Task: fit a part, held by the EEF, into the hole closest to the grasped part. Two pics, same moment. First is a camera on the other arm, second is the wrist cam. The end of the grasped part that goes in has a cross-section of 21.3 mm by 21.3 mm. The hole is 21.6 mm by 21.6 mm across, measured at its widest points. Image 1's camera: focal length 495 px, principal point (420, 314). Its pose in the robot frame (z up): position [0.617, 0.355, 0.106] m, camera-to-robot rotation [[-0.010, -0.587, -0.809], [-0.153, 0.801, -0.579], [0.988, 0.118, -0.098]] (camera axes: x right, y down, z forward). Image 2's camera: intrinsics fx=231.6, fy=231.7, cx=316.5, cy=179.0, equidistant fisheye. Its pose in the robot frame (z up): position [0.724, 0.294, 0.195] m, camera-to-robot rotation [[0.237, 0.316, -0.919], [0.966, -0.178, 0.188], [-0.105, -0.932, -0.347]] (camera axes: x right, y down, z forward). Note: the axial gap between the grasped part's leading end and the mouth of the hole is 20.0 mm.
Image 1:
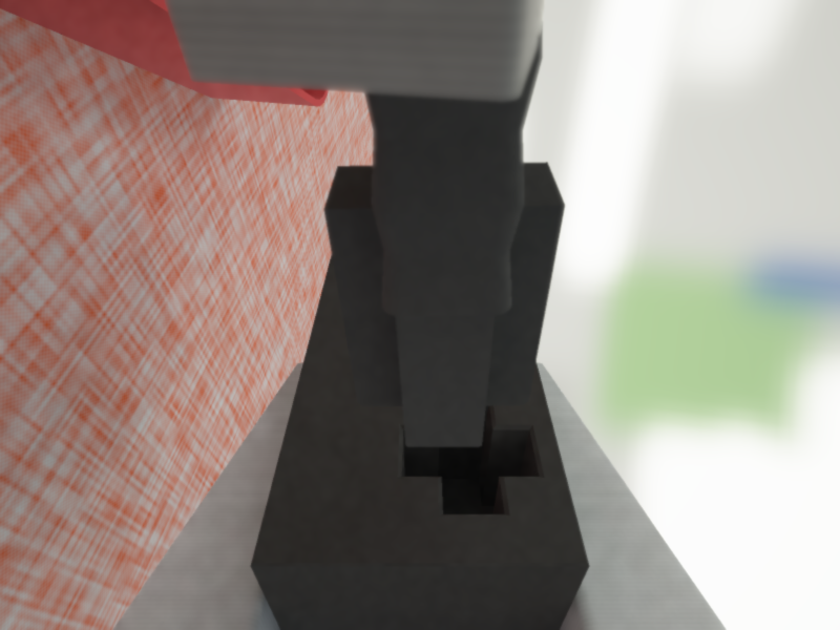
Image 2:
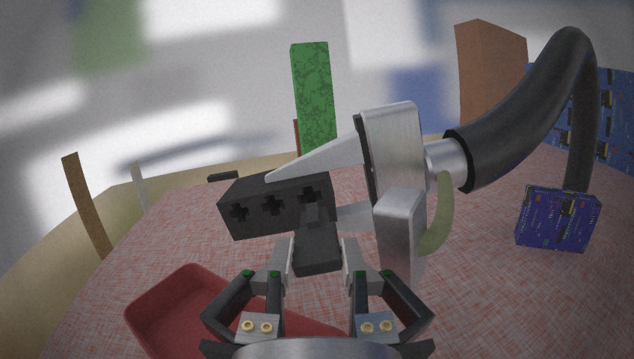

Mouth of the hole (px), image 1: (468, 450)
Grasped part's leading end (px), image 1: (441, 380)
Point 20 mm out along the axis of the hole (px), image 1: (477, 362)
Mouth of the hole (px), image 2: (310, 197)
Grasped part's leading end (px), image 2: (314, 213)
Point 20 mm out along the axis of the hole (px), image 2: (309, 208)
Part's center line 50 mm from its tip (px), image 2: (316, 253)
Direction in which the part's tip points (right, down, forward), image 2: [-0.03, -0.39, 0.92]
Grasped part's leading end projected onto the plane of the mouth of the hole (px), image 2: (315, 201)
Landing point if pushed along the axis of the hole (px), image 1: (438, 468)
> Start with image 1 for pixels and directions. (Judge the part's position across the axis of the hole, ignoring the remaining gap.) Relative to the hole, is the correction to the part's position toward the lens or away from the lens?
Away from the lens
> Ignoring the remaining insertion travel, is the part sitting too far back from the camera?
No.
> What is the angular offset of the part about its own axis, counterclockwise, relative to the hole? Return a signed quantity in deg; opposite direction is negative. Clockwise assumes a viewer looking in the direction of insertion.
-0.8
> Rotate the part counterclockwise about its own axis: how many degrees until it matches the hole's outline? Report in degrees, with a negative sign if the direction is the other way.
+0.8
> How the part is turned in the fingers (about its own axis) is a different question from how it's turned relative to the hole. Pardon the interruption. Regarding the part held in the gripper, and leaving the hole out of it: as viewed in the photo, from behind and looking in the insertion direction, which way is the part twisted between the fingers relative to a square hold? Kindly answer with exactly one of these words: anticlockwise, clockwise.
anticlockwise
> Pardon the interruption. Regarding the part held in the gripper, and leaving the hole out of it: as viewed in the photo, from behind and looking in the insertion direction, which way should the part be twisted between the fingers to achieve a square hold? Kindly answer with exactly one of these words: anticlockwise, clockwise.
clockwise
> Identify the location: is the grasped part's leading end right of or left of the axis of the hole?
Left
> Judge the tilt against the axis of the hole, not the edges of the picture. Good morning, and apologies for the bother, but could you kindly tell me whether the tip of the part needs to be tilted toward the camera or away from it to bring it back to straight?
Toward
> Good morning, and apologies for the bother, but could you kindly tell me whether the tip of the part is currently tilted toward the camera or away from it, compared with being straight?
Away
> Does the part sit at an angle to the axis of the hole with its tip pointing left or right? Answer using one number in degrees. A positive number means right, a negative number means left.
+1.2
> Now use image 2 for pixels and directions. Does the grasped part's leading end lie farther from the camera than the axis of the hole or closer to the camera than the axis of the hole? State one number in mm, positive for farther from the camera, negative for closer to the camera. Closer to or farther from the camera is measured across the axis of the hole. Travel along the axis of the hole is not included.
+4
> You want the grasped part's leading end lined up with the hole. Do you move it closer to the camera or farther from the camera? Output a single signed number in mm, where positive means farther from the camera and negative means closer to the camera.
-4
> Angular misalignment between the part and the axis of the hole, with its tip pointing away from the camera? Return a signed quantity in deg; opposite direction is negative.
-0.6
